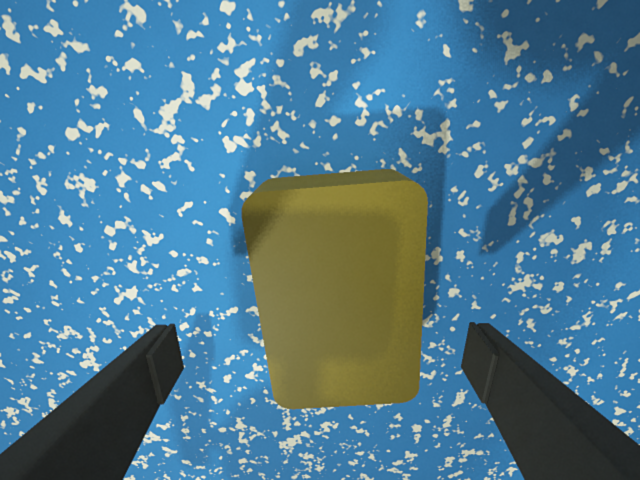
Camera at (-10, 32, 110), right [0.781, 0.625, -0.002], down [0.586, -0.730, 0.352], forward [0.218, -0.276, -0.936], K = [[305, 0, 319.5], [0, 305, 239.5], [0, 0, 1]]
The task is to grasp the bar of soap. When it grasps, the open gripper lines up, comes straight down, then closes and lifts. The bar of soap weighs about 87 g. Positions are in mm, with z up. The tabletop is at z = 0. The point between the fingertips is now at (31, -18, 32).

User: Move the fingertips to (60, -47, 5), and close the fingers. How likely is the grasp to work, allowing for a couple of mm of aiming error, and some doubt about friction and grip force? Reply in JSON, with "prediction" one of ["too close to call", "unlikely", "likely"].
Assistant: {"prediction": "too close to call"}

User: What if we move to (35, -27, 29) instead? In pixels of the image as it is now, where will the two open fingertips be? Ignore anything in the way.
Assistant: (181, 363) and (447, 362)
